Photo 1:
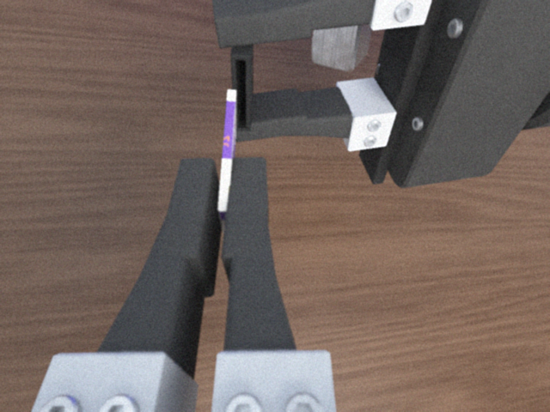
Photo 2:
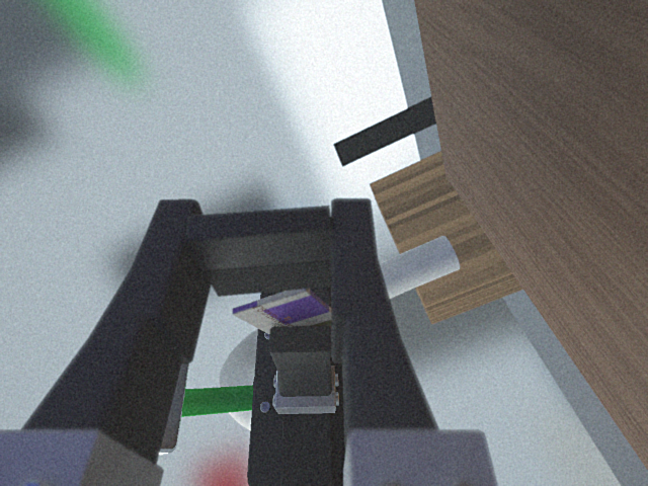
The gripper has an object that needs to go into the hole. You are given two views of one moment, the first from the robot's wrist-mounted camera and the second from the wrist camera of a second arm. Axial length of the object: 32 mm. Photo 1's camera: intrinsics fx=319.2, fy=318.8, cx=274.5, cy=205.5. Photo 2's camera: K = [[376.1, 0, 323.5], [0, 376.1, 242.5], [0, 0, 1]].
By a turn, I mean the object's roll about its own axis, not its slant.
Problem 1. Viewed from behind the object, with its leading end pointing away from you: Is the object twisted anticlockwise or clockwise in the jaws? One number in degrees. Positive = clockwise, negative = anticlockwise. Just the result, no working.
8
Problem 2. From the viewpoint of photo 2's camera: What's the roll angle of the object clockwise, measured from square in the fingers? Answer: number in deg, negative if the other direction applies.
-8
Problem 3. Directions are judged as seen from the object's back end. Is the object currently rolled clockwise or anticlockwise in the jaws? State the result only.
Clockwise
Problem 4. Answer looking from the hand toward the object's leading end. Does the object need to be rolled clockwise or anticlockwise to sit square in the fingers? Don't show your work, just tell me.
Anticlockwise
